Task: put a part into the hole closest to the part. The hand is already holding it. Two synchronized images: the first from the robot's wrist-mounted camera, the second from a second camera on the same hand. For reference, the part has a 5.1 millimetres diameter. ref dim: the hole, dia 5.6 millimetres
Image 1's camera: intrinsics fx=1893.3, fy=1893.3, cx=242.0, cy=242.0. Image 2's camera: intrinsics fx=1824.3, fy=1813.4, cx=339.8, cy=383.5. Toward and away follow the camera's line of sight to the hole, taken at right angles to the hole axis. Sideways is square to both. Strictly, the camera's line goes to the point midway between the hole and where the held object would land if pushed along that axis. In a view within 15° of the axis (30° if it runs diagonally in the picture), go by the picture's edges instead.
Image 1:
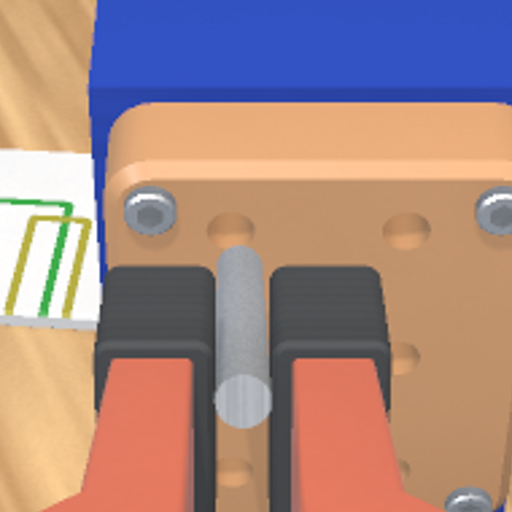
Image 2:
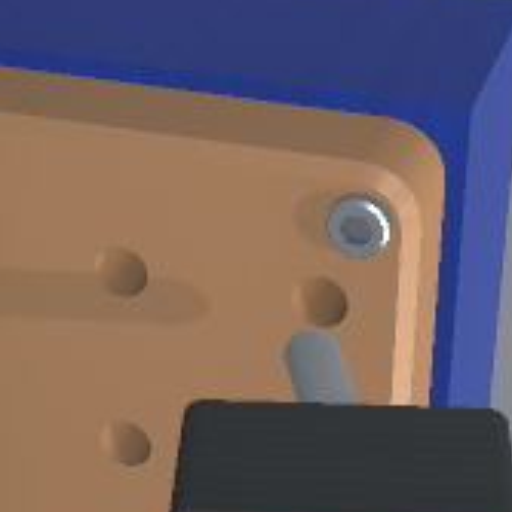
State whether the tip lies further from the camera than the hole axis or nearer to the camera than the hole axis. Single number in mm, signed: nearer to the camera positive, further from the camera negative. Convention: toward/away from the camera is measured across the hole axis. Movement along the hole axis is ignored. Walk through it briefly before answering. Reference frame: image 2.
Image 2: tip at [311, 352], hole at [319, 302]
Image 1: tip at [239, 267], hole at [230, 231]
Let g be the gap along the axis, d the offset away from image 2's camera, and s the offset to the right in image 2
s ≈ 1.6 mm
In image 2 it looks 4.5 mm out along the axis: 0.52 g + 0.85 d - 0.01 s = 4.5
In image 1 it looks 1.0 mm across the axis (right is positive): 0.92 d + 0.39 s = 1.0
Solving: g = 8.0 mm, d = 0.4 mm
Answer: -0.4

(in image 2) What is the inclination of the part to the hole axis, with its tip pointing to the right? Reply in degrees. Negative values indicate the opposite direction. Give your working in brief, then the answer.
Tip at [311, 352]
10 mm back along its center line: [329, 409]
If it were straight, that would be at [281, 406]
The difference has a component of 43.7 px to the right
At about 11.33 px/mm, that's 43.7 / 11.33 = 3.9 mm
Its back end leans asin(3.9 / 10) = 23° that way, so its tip points to the left
Answer: -23

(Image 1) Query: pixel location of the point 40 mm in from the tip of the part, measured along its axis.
[243, 391]

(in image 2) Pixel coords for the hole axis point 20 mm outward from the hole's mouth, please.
[260, 406]

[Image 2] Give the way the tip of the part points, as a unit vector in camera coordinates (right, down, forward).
[-0.18, -0.52, 0.83]

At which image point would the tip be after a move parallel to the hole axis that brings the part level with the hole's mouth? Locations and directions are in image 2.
[332, 313]

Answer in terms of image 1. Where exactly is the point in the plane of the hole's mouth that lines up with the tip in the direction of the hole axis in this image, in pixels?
[239, 222]

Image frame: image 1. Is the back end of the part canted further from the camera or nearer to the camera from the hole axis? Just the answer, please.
Nearer
